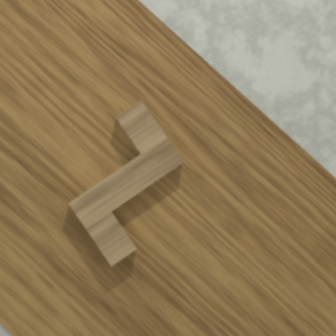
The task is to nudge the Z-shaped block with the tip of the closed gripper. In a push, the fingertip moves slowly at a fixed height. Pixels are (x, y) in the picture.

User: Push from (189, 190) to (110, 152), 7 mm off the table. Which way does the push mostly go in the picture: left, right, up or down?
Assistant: left

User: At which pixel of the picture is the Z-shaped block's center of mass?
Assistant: (126, 182)

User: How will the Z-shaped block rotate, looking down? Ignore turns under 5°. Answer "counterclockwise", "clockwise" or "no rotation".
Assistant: counterclockwise
